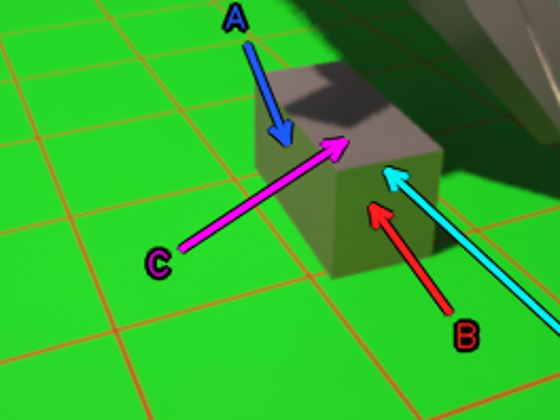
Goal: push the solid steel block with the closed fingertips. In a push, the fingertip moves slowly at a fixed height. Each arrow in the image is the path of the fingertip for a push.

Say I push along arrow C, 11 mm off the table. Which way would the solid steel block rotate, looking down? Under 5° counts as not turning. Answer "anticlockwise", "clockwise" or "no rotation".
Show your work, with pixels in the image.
The push goes from (182, 248) to (343, 141).
In the image, it goes mostly right.
The center of mass is at (337, 159). Projected to the push's height, it's at (337, 167).
The push's line passes above the center of mass.
Pushing right, above the center of mass, turns it clockwise.
Answer: clockwise
